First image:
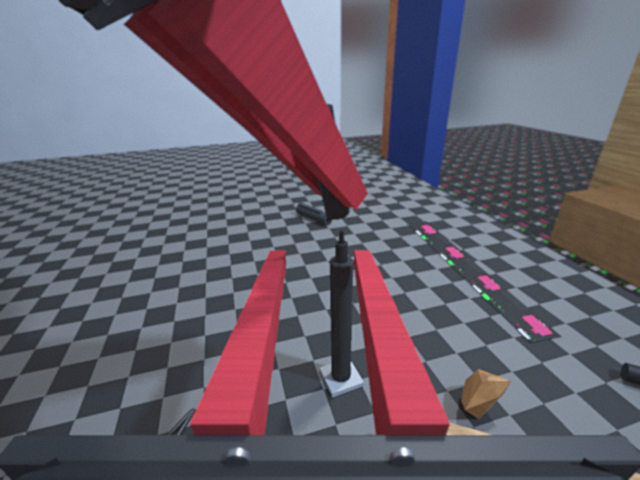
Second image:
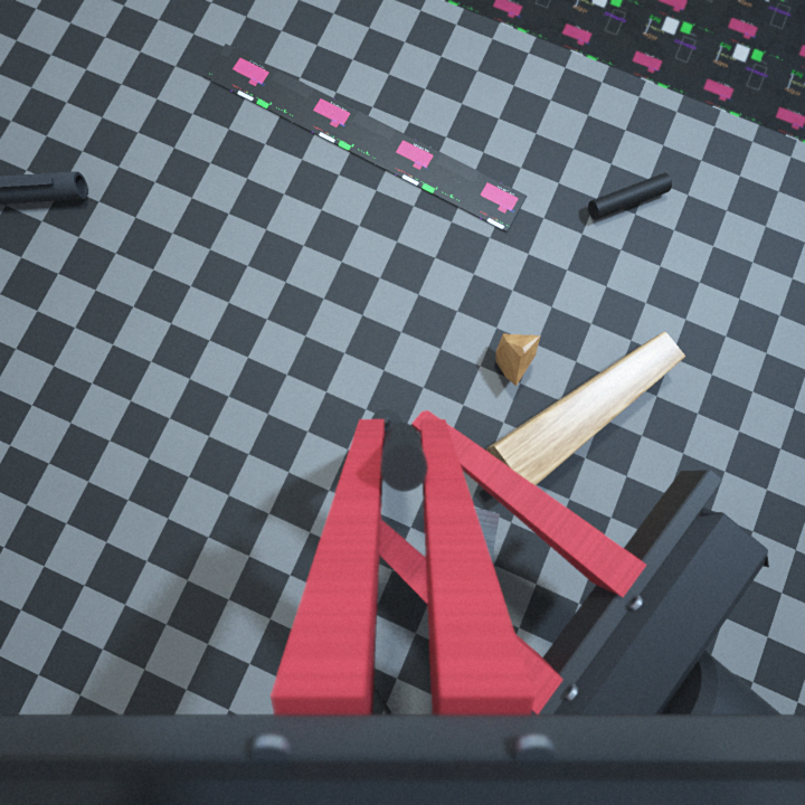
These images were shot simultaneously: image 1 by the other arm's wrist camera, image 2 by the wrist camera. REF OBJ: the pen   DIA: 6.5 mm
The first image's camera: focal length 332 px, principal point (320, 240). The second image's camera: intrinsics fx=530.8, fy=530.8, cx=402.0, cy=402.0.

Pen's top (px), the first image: (341, 230)
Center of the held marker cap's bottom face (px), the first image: (337, 213)
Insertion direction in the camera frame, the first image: [0.03, 0.88, 0.47]
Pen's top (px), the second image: (385, 420)
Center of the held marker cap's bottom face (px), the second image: (401, 439)
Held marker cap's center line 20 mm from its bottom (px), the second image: (402, 450)
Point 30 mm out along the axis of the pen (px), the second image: (382, 407)
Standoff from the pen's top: 12.4 mm
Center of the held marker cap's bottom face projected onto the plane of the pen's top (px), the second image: (401, 442)
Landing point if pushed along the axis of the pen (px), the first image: (337, 239)
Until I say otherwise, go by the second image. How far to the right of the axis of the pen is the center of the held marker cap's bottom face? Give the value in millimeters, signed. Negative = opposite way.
5.3
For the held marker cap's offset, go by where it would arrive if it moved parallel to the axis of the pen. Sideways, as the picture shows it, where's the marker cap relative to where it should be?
Too far right
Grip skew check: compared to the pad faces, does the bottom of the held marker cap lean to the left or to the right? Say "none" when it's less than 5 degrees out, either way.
none
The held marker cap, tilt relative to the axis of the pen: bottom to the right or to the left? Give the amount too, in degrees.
0 degrees
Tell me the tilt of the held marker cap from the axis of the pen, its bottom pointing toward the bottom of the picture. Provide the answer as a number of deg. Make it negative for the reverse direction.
-12
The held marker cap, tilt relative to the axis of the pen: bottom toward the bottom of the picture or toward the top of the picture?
Up
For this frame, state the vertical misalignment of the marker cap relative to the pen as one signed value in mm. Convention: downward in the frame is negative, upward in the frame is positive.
-7.3 mm
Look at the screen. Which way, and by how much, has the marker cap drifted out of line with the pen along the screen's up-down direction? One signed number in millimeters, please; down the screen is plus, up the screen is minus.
+7.3 mm
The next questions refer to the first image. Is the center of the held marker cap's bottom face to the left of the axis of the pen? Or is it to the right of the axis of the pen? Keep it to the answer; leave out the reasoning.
Left
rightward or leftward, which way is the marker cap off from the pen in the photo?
leftward
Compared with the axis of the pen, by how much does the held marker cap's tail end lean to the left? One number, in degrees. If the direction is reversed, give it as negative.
9
